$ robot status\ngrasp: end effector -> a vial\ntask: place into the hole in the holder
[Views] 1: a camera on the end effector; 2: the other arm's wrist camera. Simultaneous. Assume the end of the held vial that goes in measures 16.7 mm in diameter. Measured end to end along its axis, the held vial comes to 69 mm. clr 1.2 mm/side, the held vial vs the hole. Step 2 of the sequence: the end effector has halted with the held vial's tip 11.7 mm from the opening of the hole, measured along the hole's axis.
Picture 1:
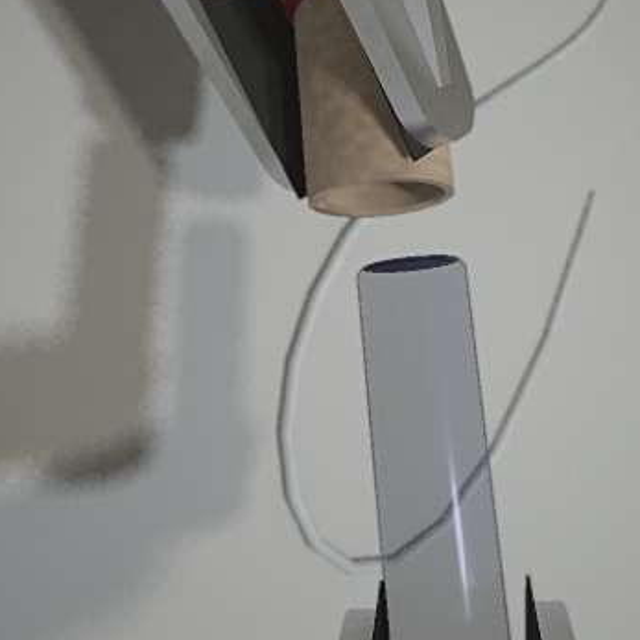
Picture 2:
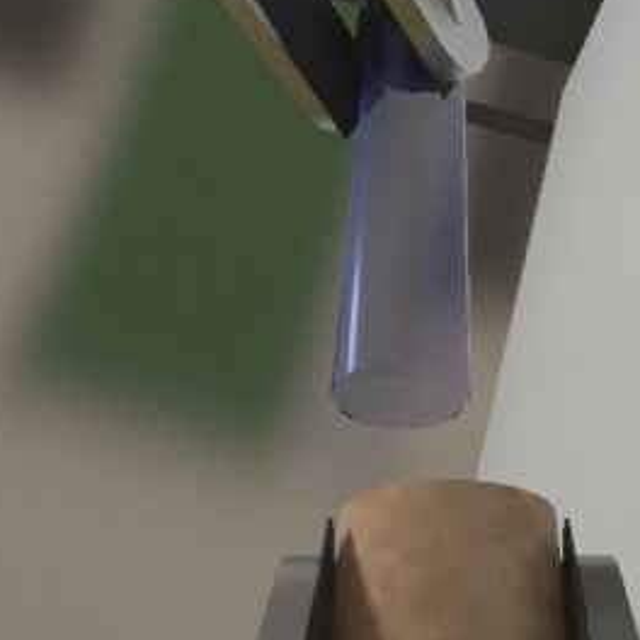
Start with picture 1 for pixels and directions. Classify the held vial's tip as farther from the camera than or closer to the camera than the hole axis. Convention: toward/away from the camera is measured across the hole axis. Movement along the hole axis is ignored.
Closer

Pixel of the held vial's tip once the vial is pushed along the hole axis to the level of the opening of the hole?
(403, 189)

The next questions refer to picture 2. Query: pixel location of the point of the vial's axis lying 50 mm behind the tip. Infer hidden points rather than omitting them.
(413, 95)

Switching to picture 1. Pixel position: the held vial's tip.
(411, 264)

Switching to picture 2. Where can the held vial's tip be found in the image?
(400, 404)

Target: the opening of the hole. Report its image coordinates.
(448, 517)

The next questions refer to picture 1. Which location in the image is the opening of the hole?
(382, 199)

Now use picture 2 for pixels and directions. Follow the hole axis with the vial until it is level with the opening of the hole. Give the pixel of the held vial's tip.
(395, 513)

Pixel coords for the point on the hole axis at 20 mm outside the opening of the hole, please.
(448, 344)

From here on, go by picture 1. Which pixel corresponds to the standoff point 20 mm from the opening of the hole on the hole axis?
(394, 323)

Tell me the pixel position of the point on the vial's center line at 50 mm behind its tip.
(448, 621)

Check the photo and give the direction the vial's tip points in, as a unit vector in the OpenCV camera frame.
[-0.12, -0.98, 0.17]
